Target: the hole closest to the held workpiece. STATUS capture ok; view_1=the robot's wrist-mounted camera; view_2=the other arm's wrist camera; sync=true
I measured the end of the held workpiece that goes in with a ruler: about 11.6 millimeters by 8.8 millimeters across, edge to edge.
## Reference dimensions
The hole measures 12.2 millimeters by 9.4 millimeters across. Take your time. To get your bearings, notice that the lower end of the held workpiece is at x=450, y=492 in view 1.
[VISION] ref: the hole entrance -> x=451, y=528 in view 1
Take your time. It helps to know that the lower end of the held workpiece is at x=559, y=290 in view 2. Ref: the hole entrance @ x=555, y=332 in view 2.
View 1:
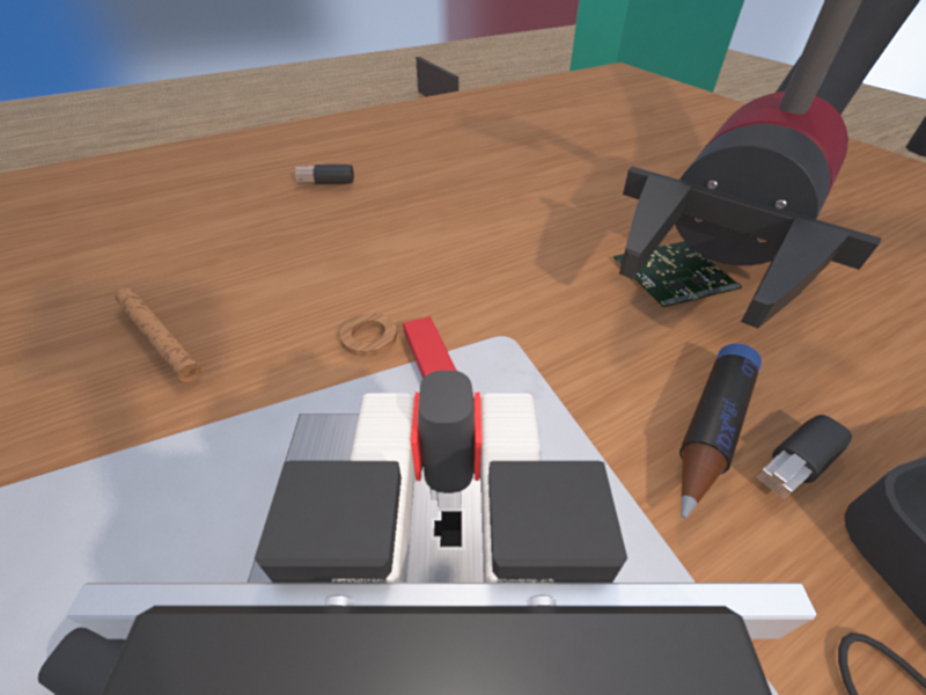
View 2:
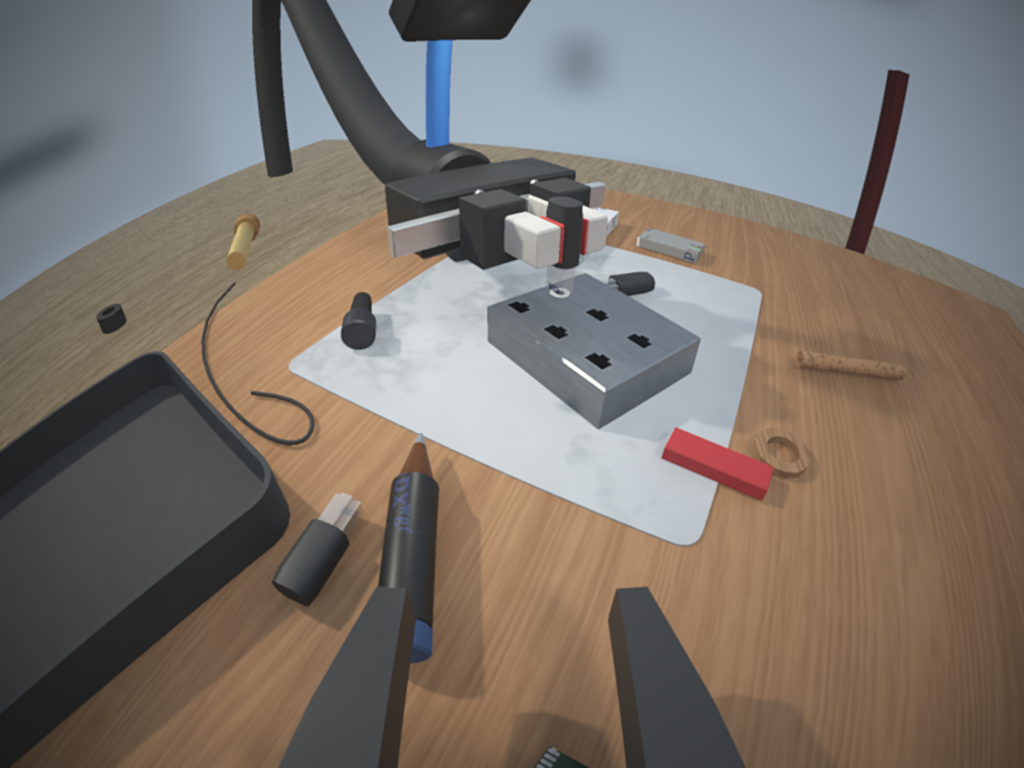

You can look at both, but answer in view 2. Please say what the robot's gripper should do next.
It's lined up and straight, so push it straight in.

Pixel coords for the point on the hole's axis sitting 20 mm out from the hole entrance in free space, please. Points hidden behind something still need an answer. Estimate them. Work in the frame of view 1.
x=450, y=498

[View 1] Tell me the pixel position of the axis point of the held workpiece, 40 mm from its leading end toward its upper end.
x=446, y=407

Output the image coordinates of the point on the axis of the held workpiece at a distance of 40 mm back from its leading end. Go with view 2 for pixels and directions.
x=564, y=210

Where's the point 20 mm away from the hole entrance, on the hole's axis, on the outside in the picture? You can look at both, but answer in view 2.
x=558, y=296

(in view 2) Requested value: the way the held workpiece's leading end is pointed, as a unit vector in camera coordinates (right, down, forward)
[-0.02, 0.78, 0.62]

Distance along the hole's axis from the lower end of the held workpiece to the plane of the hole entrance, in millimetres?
23 mm

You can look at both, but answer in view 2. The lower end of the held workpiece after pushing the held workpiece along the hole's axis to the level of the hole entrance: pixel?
x=555, y=332

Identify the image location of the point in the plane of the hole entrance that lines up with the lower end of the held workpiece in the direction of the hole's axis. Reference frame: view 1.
x=451, y=528
